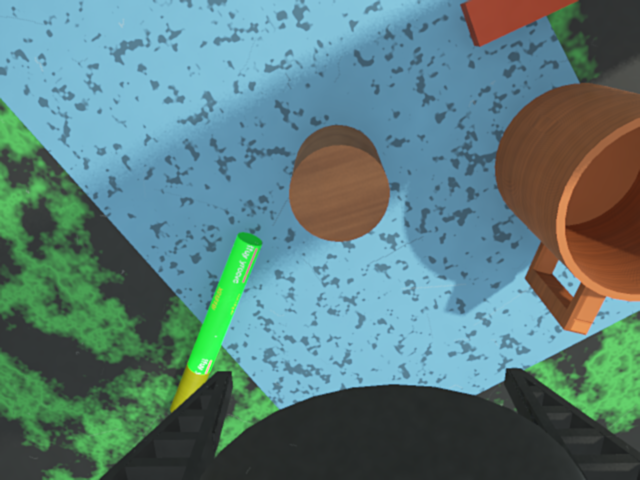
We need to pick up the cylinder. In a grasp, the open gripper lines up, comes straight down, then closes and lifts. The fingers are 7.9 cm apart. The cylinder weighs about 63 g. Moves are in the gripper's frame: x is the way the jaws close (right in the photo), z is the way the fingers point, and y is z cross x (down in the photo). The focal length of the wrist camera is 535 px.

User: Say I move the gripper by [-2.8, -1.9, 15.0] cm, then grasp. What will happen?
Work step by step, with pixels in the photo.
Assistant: Open fingertips: [222, 177] and [369, 174]
Their height above the table: 2.7 cm
Way in: a finger hits the cylinder at [374, 183].
Answer: A finger hits the cylinder on the way in.
